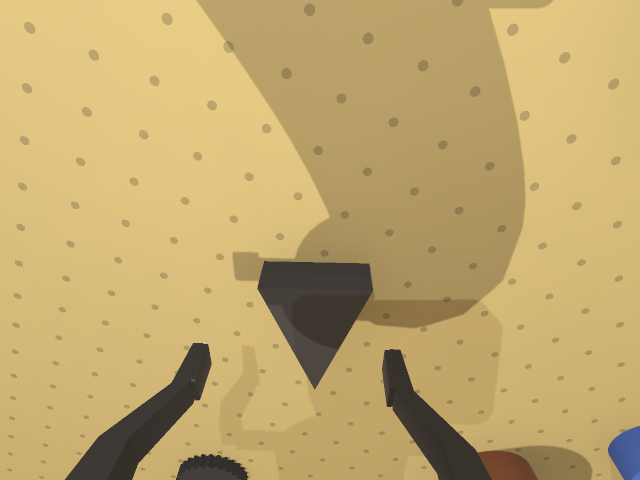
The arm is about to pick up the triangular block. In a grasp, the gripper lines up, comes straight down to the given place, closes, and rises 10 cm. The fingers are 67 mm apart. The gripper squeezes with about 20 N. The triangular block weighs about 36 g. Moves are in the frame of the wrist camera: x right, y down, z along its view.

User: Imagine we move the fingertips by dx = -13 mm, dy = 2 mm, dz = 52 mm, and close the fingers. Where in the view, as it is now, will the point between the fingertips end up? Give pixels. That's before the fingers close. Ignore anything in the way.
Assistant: (277, 332)

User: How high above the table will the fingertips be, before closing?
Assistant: 14 mm

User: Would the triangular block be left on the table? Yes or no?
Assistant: Yes
